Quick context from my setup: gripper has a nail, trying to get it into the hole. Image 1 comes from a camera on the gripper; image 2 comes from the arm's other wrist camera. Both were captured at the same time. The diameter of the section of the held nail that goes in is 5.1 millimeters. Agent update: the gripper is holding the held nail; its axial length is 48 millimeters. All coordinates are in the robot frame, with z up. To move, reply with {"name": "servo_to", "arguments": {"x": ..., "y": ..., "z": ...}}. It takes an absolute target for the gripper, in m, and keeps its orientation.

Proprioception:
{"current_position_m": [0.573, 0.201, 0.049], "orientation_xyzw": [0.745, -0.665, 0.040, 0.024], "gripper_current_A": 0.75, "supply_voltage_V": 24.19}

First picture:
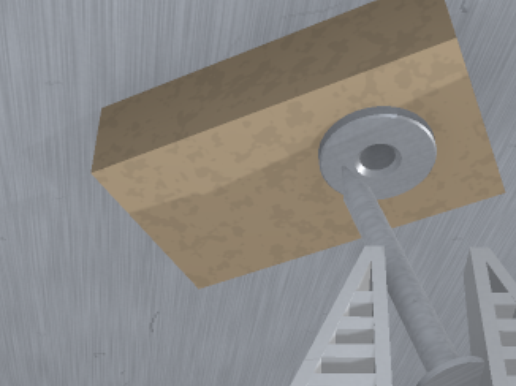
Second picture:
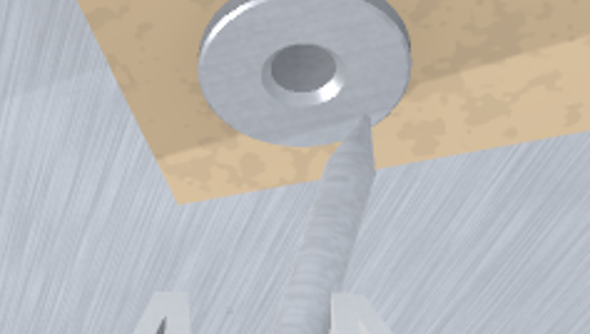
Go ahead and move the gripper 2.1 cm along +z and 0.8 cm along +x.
{"name": "servo_to", "arguments": {"x": 0.581, "y": 0.201, "z": 0.070}}
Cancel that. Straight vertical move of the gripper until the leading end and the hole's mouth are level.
{"name": "servo_to", "arguments": {"x": 0.573, "y": 0.201, "z": 0.046}}
